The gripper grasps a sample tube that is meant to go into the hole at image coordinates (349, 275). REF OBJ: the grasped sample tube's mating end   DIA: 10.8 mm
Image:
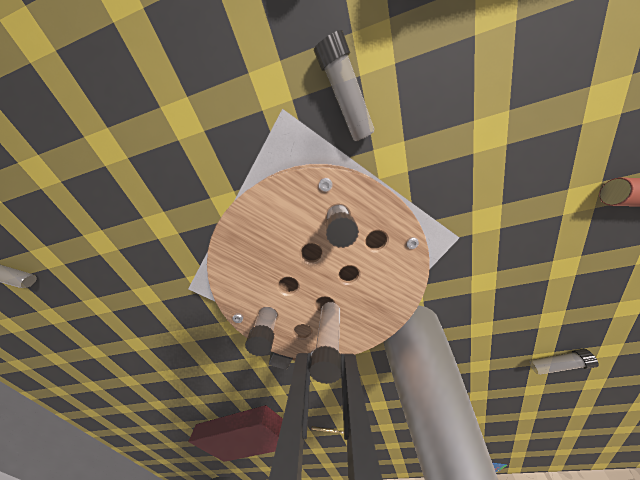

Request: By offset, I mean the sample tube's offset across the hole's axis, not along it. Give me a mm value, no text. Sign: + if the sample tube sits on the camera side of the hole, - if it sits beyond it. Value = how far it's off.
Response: -19.1

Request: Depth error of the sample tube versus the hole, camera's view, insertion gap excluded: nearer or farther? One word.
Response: farther

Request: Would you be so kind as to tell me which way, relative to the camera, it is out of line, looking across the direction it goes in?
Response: Away from the camera

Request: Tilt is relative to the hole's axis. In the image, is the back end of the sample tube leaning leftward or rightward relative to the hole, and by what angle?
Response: Leftward, 6°

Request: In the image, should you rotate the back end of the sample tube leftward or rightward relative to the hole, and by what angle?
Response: Rightward, 6°

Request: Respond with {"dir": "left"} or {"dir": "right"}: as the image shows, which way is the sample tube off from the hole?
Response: {"dir": "left"}

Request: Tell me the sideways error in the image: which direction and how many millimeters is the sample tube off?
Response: Left, 12.8 mm

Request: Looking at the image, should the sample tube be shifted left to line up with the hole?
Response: No
